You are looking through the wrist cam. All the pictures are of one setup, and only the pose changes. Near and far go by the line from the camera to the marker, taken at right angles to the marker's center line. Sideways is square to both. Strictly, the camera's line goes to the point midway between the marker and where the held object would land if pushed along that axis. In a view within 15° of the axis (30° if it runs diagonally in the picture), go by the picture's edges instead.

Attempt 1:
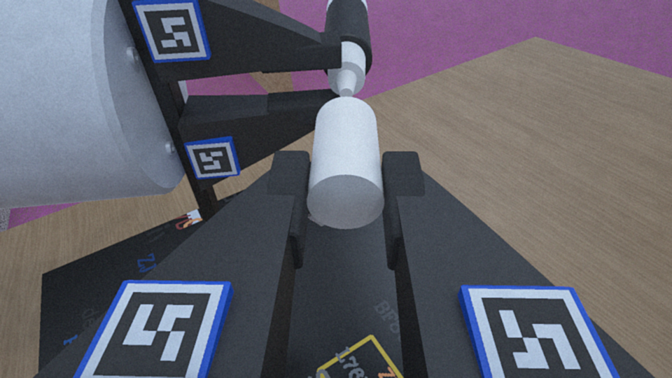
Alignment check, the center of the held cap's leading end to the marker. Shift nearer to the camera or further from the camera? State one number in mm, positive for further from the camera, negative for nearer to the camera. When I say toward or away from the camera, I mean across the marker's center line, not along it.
0
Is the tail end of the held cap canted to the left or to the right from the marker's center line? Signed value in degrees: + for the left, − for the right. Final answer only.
0
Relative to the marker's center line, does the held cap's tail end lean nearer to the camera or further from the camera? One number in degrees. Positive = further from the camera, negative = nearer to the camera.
0
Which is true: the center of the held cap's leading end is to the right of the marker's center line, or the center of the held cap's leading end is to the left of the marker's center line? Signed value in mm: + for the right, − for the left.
0
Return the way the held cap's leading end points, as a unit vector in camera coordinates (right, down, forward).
[0.02, -0.68, 0.73]

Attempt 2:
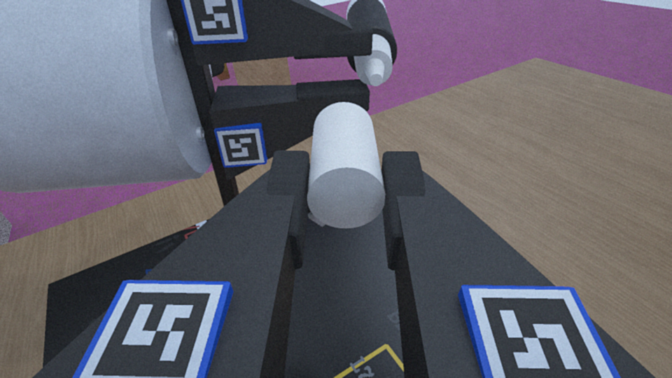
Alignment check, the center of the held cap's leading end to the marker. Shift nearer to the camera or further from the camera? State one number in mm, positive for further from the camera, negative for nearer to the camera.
-5
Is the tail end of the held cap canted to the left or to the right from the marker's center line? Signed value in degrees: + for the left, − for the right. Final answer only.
-2
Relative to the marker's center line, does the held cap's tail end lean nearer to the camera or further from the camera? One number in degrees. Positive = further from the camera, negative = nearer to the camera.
-2
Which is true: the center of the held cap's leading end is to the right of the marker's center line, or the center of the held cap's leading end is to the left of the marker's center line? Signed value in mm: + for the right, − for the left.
-12
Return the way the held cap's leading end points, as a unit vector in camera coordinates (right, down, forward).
[0.00, -0.61, 0.80]

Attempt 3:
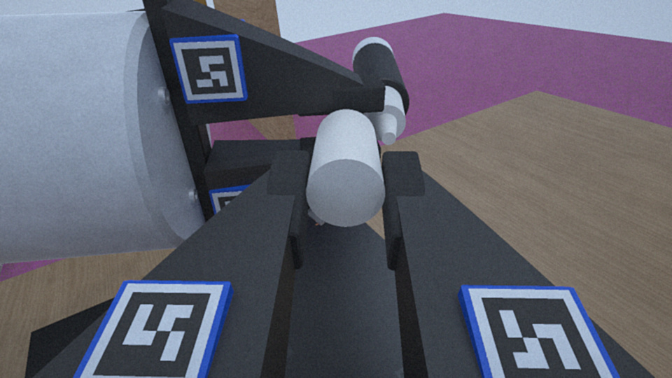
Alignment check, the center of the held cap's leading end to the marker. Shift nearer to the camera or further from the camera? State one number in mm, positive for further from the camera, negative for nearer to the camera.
3
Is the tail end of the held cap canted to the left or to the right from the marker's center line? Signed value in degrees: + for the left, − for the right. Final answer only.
-1
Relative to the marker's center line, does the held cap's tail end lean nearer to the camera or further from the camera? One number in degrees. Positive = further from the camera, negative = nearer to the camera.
-5
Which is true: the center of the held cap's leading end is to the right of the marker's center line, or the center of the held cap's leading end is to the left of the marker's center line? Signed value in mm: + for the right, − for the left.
-13
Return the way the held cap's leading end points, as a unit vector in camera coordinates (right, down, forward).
[0.03, -0.51, 0.86]

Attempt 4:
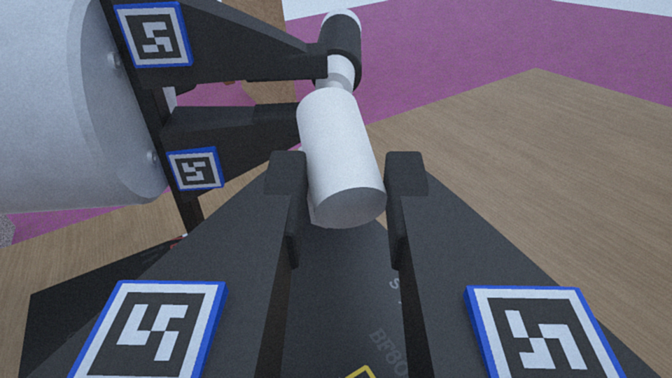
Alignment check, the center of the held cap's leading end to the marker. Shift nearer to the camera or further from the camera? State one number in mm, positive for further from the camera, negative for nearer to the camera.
4
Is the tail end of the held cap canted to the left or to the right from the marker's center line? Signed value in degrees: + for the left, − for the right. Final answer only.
-15
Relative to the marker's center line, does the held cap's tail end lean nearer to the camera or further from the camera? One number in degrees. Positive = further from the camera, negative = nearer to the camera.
15
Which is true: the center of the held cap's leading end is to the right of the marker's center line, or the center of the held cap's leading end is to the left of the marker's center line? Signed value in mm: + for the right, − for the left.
-1
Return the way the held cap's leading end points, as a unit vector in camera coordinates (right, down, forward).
[-0.19, -0.80, 0.56]

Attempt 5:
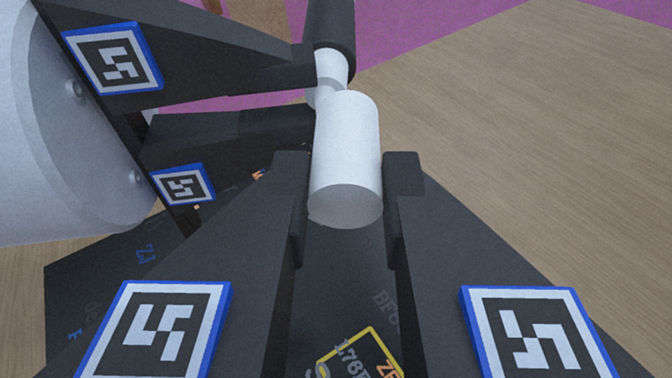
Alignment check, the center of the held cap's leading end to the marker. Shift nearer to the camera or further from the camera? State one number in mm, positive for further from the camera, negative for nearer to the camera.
1
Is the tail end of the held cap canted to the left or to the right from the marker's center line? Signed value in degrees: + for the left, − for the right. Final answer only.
1
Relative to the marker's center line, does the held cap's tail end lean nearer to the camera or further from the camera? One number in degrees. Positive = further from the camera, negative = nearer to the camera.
2
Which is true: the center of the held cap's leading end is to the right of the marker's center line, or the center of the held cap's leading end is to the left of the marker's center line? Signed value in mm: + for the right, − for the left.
7
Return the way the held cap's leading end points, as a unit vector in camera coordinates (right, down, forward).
[0.04, -0.77, 0.63]

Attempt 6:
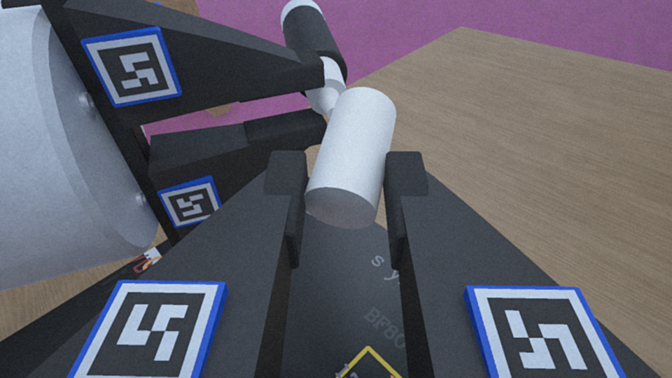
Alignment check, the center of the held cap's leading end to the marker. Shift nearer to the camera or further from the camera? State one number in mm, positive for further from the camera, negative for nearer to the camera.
2
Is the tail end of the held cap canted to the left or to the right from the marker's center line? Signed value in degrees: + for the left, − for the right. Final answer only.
27
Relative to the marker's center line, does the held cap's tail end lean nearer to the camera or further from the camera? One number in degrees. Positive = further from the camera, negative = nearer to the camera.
4
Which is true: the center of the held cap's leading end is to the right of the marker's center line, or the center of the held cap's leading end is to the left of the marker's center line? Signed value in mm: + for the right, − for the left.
9
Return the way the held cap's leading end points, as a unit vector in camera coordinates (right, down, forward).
[0.23, -0.81, 0.55]

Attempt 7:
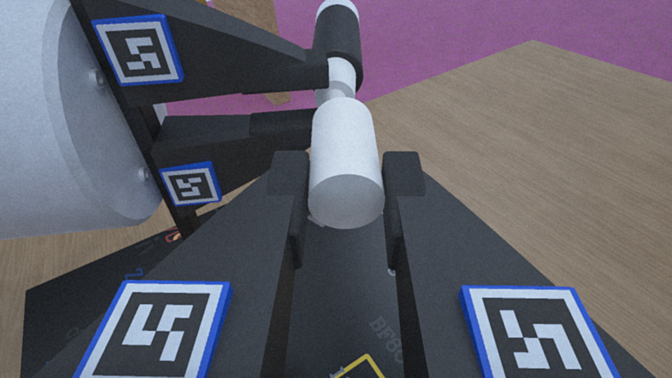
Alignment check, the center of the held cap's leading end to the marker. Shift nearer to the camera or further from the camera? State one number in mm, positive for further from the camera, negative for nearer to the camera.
0
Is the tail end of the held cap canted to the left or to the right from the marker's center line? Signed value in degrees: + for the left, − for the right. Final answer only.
-2
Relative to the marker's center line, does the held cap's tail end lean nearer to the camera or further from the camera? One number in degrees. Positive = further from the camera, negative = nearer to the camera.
0
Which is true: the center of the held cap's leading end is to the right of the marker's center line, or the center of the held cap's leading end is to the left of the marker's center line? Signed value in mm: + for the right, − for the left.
3
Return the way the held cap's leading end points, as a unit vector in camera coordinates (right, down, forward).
[-0.02, -0.68, 0.73]

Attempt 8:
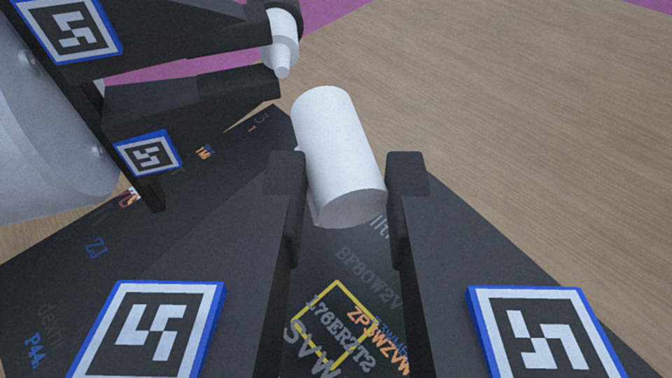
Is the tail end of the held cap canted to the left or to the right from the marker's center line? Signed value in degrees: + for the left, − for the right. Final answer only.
-5
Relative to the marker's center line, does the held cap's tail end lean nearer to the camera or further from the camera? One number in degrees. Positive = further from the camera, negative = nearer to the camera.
5
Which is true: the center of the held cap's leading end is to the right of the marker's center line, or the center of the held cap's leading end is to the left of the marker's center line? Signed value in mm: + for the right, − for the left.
10
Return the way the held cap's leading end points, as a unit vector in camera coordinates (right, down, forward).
[-0.26, -0.82, 0.51]
